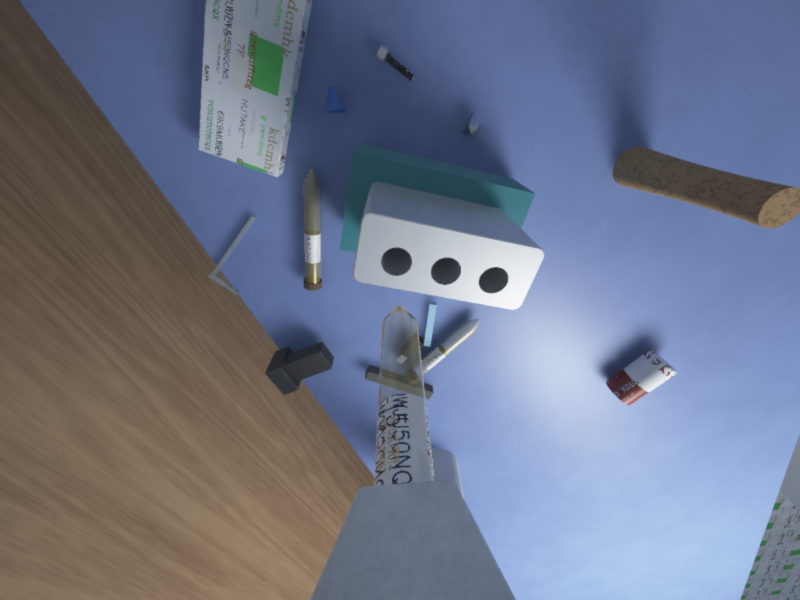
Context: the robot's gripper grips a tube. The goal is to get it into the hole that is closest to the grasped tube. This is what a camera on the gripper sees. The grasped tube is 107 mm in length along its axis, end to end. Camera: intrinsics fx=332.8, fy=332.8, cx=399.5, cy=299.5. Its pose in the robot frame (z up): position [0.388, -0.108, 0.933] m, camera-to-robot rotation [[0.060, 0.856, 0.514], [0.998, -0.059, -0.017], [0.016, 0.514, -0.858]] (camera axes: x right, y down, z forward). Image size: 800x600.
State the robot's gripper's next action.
It's lined up and straight, so slide it straight in.
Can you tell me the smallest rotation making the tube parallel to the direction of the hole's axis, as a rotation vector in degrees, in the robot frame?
[0, 0, 0]
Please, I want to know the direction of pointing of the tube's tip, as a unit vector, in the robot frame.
[0.00, 0.00, -1.00]
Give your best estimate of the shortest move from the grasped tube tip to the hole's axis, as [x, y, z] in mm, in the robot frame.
[-0.4, -0.8, 0.0]
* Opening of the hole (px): (396, 261)
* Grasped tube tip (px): (399, 308)
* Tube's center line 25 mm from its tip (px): (400, 347)
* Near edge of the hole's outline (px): (396, 247)
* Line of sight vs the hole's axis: 24°
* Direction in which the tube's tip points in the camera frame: [-0.02, -0.52, 0.86]
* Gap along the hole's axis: 46.5 mm
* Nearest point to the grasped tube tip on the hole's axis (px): (397, 308)
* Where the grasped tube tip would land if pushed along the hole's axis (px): (398, 262)
